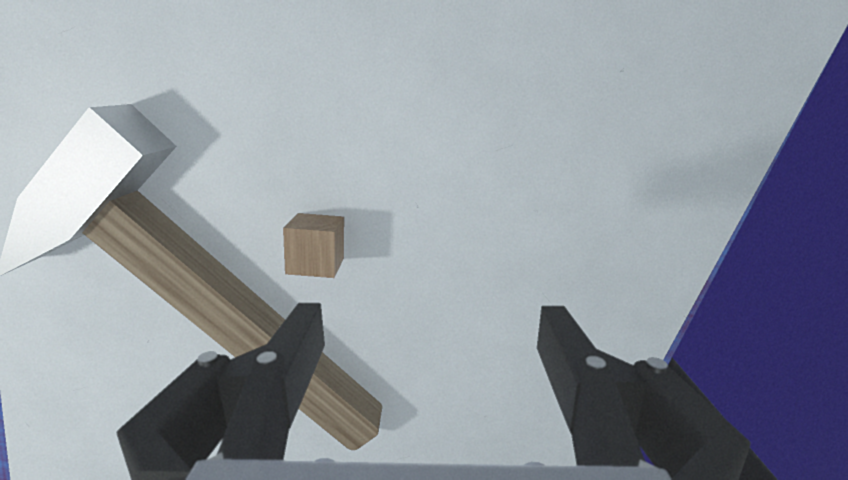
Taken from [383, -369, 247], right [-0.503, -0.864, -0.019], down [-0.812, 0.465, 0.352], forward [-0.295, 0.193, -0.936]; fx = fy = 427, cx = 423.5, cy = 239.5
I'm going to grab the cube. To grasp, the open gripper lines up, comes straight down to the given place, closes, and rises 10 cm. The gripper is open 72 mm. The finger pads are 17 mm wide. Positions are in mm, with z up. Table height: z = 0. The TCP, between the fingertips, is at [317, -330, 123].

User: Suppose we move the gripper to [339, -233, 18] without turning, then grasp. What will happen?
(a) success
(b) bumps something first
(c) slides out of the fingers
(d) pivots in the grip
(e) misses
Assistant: b

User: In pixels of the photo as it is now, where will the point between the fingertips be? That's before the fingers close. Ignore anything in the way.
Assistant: [269, 271]
